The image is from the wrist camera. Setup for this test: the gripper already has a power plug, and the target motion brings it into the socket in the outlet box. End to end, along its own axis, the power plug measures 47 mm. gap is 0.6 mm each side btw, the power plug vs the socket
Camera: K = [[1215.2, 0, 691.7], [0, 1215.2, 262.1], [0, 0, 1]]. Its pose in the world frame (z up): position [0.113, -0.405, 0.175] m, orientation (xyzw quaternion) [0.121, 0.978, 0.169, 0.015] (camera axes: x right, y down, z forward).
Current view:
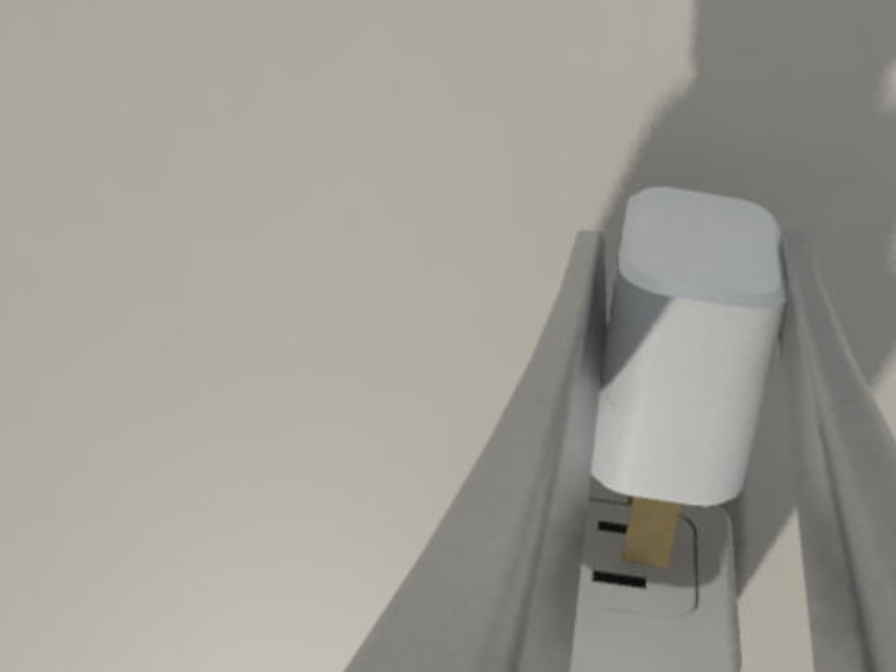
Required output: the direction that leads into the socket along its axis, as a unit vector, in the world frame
[0.41, 0.91, 0.00]
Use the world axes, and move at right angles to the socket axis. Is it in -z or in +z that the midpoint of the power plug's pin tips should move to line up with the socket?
+z
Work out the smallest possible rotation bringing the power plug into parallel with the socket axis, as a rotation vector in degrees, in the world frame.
[6, -3, 0]
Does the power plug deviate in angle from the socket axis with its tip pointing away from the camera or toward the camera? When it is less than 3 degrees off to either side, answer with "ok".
Away
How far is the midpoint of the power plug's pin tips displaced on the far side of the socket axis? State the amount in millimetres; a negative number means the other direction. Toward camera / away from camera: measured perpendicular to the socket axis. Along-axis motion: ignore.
2.1
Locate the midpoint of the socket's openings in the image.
[621, 553]
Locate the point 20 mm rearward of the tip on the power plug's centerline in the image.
[669, 415]
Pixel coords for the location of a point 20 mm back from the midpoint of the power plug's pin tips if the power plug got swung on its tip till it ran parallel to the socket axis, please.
[669, 407]
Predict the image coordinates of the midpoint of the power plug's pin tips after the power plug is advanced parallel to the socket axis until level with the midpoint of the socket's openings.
[643, 549]
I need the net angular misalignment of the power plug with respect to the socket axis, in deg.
6
